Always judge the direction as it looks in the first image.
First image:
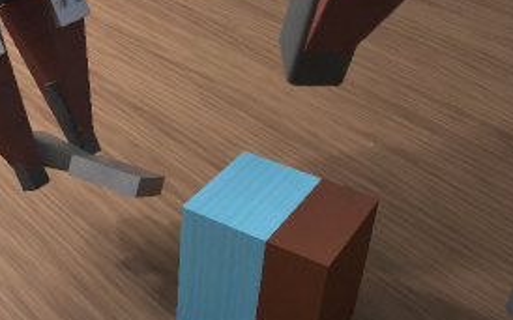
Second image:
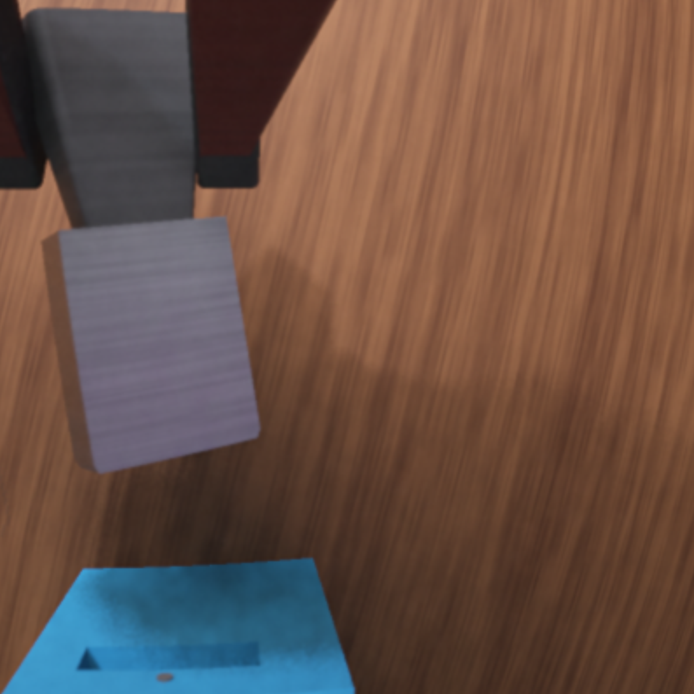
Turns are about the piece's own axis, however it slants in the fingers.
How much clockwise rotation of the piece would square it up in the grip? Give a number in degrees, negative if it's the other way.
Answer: -30
